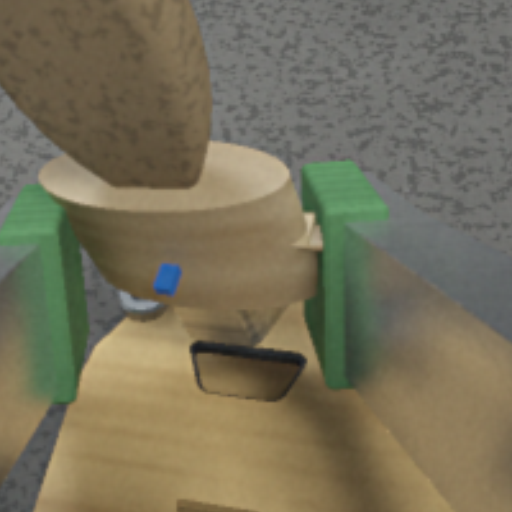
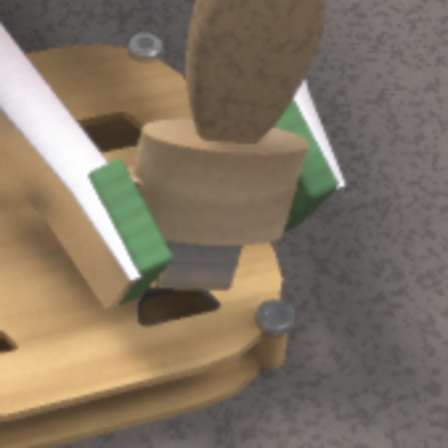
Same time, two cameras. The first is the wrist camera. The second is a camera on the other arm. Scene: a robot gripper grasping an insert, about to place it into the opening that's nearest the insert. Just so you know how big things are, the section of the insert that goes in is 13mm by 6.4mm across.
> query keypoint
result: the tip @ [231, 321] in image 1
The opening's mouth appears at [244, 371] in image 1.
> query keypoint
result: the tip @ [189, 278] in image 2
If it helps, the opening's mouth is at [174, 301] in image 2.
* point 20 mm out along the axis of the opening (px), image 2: [178, 218]
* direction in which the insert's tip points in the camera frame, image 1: [0.37, 0.56, 0.74]
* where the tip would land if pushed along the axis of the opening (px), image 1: [231, 357]

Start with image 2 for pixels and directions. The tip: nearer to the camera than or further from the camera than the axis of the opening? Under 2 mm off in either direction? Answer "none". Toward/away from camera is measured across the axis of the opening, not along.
none

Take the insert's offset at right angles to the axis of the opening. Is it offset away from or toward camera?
Toward

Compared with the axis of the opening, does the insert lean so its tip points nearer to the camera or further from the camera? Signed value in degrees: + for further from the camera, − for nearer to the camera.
-13

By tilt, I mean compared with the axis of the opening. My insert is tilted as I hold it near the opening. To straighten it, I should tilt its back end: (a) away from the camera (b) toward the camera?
b
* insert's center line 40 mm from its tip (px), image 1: [106, 80]
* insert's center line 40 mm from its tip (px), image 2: [247, 62]

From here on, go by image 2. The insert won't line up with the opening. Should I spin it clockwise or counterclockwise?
Spin it 8° counterclockwise.

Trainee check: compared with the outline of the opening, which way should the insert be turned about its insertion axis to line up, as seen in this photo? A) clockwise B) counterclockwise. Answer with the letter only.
B

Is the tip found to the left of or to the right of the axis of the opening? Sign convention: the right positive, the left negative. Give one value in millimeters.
2

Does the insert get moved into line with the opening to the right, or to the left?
left
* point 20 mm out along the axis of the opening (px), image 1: [243, 259]
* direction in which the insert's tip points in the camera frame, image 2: [-0.23, 0.75, 0.62]

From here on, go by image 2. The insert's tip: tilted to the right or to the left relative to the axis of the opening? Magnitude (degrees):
left, 10°

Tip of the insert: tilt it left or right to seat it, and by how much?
Right by 10°
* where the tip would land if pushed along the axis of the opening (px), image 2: [188, 306]
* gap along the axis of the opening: 7 mm
